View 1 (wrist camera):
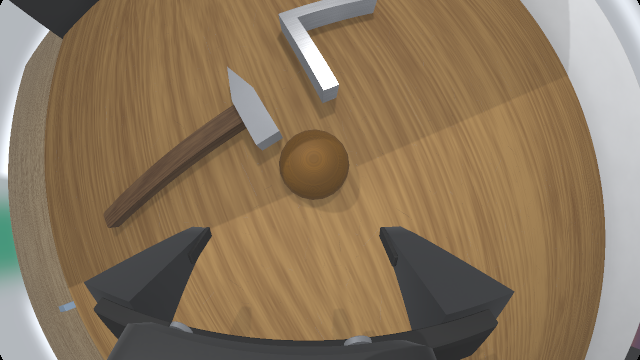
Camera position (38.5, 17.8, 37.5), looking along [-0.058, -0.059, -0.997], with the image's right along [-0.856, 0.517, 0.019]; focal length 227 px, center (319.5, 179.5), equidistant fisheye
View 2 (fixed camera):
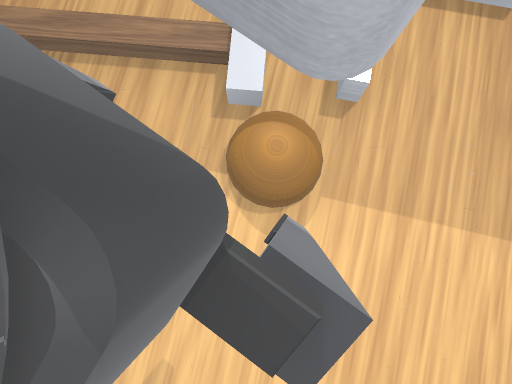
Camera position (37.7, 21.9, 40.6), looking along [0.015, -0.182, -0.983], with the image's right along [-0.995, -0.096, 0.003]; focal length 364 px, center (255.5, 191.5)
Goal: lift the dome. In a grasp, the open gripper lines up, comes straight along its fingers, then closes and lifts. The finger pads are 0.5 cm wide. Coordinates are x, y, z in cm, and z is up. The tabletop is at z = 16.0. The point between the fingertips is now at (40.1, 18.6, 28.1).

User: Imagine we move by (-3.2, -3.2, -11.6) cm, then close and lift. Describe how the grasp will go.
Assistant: It's held firmly, and lifts cleanly.
